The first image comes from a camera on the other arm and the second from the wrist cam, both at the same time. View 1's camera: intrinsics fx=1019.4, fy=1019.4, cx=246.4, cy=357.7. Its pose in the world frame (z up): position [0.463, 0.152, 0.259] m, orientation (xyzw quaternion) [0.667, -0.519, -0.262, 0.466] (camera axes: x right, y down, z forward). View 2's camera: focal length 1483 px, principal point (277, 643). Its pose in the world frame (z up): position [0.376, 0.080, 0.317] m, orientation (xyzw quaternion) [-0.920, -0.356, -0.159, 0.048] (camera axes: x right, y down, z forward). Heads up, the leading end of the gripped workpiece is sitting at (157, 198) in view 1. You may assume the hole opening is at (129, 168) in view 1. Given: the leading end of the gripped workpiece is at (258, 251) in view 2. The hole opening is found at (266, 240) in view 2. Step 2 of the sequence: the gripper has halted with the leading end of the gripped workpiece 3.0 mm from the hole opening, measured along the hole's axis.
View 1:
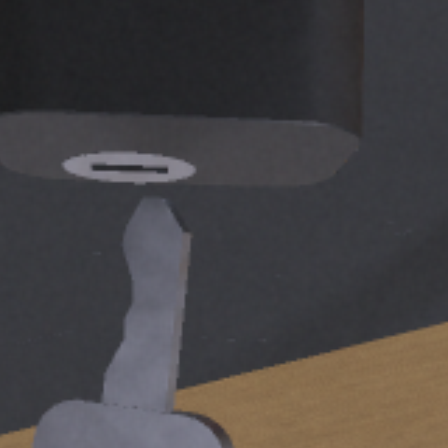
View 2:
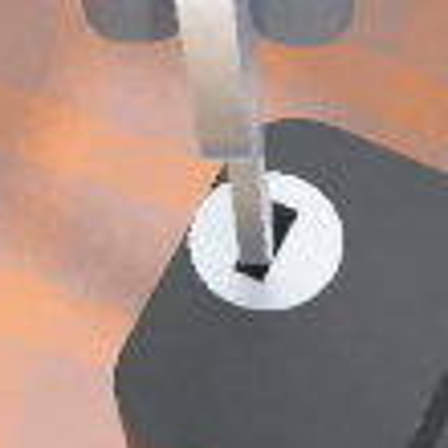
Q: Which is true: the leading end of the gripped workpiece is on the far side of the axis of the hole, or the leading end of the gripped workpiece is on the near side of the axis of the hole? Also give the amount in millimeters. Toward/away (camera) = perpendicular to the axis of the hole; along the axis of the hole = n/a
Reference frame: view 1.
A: near side, 0.6 mm
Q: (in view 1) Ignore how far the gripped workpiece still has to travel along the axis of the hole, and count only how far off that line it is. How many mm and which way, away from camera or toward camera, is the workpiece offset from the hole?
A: 0.6 mm toward the camera.
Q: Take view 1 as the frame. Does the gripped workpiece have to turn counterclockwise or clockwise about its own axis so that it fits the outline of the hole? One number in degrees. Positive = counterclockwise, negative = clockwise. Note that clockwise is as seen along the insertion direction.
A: -24.3
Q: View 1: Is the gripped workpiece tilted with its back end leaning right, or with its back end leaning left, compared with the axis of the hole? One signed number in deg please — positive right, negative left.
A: -4.5
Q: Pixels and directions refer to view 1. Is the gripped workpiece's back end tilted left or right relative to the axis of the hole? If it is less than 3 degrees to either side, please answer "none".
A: left
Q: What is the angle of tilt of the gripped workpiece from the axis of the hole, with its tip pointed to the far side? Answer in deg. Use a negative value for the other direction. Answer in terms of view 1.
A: -6.5
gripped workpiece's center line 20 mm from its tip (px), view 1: (137, 403)
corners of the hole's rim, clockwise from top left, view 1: (90, 163), (168, 166), (167, 172), (91, 169)
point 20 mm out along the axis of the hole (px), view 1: (126, 373)
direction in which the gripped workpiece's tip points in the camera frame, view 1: [0.10, -0.99, -0.06]
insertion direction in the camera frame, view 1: [0.01, -1.00, 0.04]
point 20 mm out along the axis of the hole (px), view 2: (266, 93)
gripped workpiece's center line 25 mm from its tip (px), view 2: (230, 16)
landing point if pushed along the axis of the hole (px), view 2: (258, 270)
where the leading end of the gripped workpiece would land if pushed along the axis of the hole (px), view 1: (158, 167)
